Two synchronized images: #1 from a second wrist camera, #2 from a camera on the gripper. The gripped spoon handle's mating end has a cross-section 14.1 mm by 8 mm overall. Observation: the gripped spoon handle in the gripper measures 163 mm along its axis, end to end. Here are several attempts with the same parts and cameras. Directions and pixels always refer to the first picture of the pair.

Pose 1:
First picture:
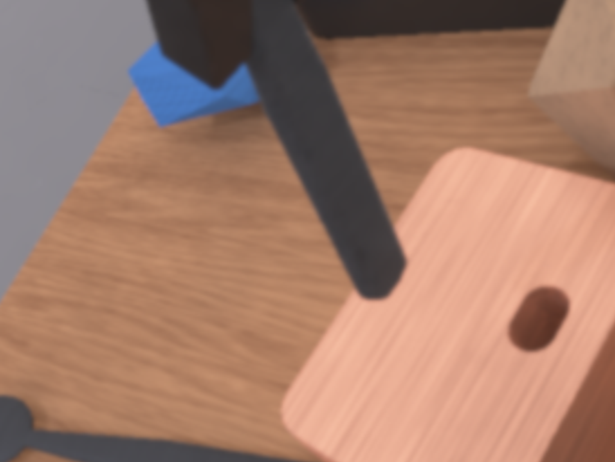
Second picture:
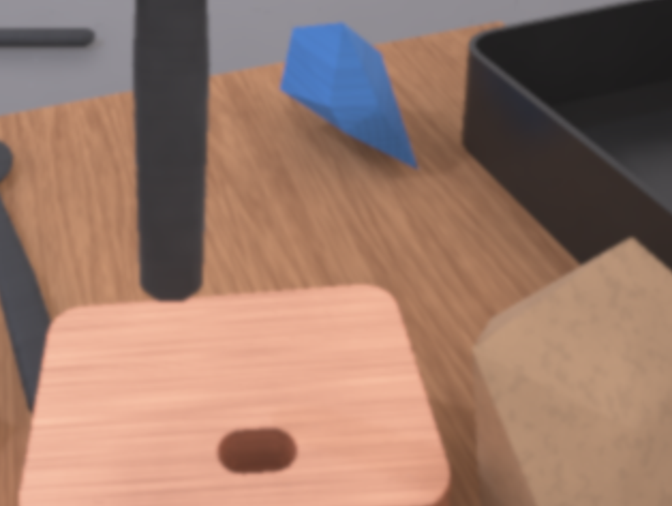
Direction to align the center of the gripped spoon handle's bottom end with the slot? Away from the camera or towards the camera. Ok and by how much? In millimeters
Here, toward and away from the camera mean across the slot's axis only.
9.7 mm towards
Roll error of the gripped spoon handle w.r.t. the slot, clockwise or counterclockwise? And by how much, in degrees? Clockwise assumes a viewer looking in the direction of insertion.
0 deg
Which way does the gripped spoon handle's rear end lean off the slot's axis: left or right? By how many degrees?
8 deg right
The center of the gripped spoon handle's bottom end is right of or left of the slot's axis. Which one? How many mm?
23.6 mm left

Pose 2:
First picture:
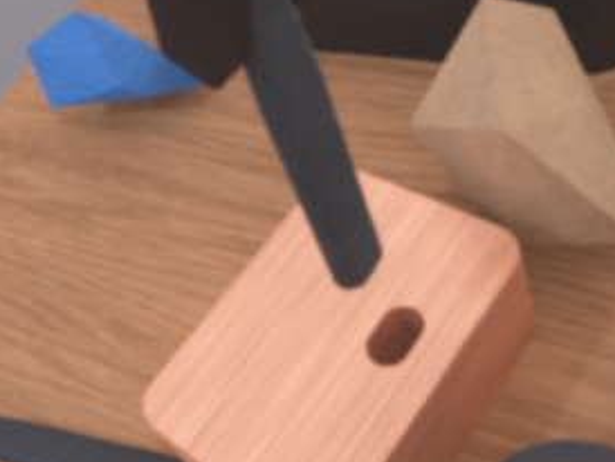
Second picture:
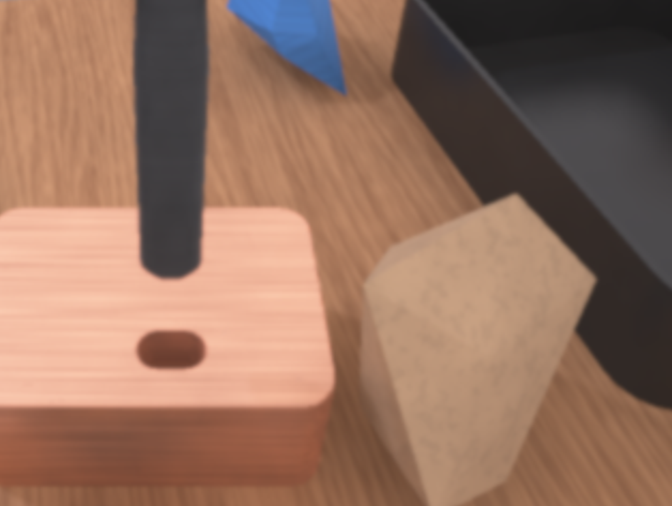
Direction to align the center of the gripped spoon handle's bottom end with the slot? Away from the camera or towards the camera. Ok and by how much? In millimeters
1.6 mm towards
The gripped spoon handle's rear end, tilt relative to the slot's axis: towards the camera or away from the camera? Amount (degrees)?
2 deg towards
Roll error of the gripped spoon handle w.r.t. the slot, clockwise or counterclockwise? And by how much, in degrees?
0 deg
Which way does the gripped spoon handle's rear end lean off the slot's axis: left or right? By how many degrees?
2 deg right
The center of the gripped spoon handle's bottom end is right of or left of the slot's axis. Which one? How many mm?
1.3 mm left

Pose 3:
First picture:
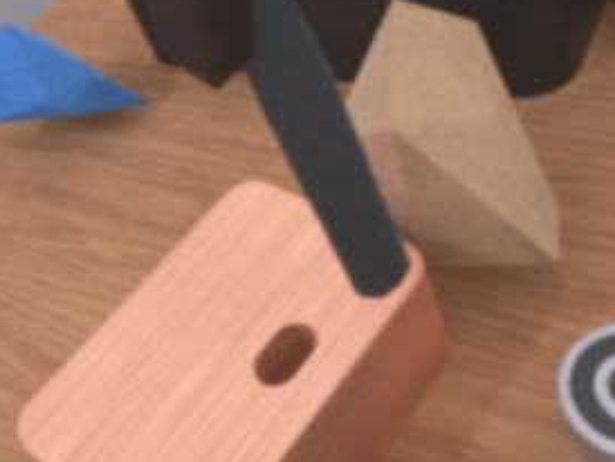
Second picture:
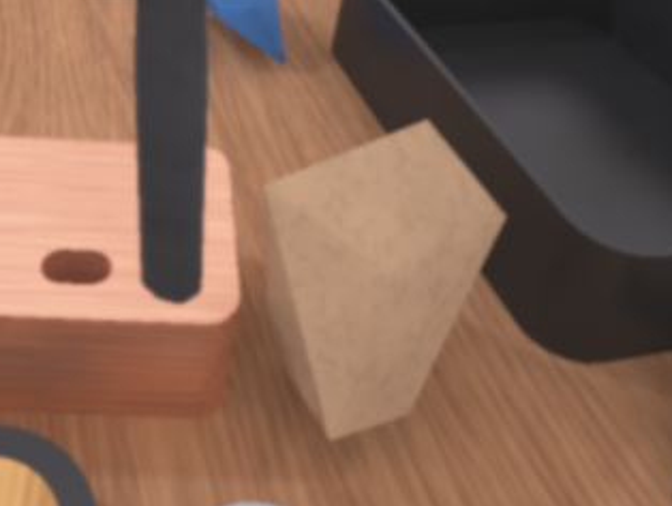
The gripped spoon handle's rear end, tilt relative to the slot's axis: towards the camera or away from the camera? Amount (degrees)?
2 deg towards
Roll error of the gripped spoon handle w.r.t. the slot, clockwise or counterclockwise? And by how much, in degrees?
21 deg clockwise
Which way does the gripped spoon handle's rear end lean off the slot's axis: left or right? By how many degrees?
3 deg left
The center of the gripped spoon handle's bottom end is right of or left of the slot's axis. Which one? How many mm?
26.9 mm right

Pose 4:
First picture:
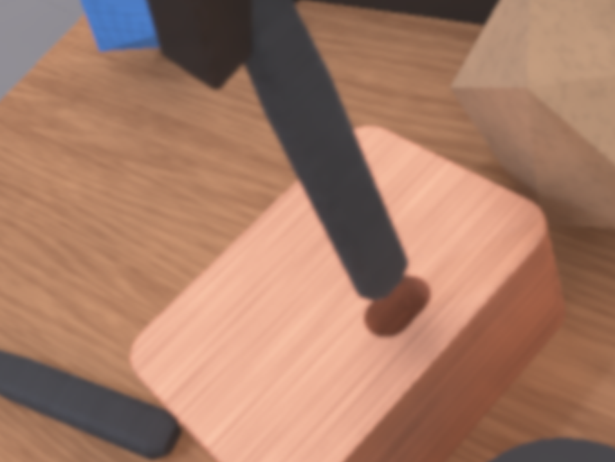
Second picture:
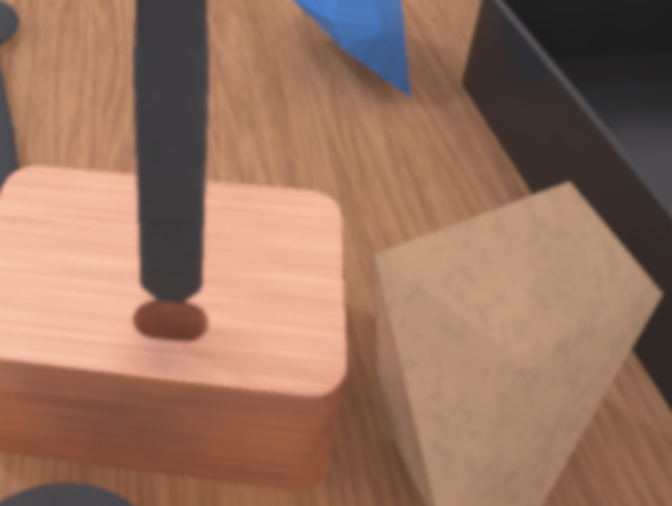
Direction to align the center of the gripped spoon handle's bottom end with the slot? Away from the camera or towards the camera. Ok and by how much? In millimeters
0.4 mm towards
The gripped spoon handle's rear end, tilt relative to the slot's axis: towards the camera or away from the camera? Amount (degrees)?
0 deg
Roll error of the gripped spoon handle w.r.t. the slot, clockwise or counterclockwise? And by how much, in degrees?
0 deg
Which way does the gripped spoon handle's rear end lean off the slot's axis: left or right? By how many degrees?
0 deg
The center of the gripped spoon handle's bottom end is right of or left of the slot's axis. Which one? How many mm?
0.2 mm left

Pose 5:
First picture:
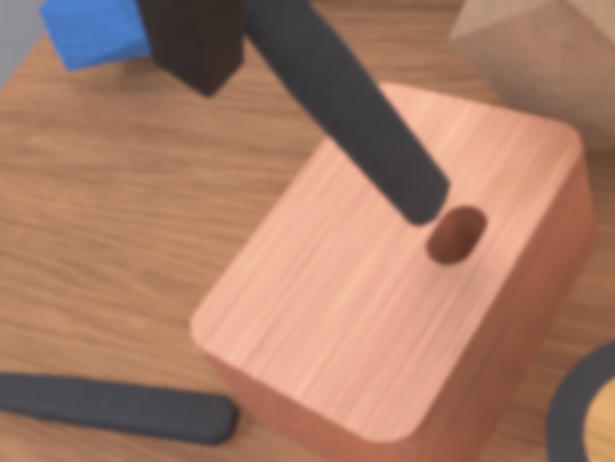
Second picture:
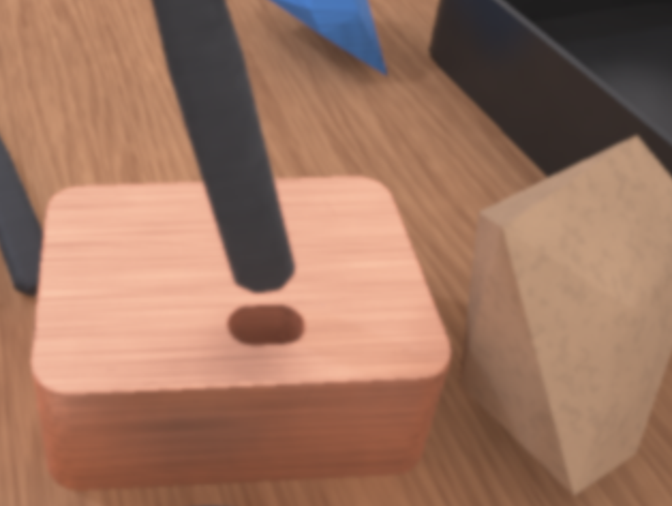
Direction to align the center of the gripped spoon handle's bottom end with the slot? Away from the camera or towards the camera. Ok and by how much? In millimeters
3.2 mm towards
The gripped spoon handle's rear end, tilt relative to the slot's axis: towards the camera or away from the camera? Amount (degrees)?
10 deg towards
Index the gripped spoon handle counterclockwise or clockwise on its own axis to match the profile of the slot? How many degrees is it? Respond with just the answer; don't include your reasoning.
3 deg counterclockwise
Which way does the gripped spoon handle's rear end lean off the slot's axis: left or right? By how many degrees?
10 deg left
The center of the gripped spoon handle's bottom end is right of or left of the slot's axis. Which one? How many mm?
2.8 mm left

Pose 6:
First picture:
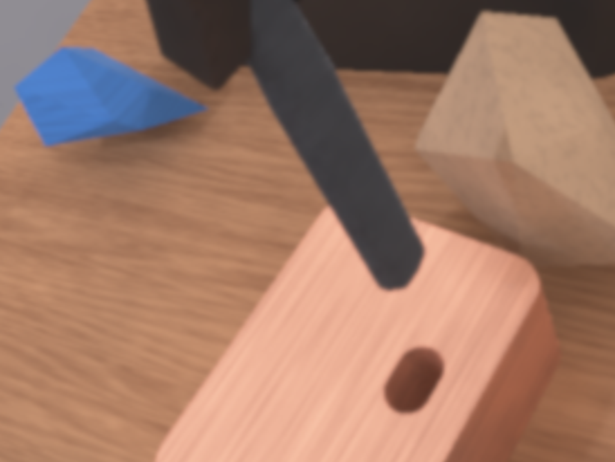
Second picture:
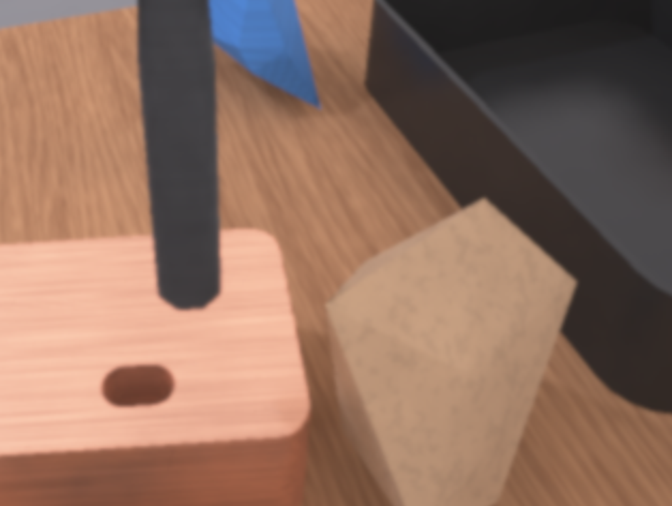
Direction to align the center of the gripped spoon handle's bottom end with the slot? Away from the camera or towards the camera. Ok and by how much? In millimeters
9.6 mm towards
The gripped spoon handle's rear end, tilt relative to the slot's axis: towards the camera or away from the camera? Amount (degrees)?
2 deg away
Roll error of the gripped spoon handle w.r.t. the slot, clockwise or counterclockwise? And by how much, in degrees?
2 deg clockwise
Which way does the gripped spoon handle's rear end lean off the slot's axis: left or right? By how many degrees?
1 deg left
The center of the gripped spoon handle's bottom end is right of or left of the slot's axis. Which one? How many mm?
9.6 mm right
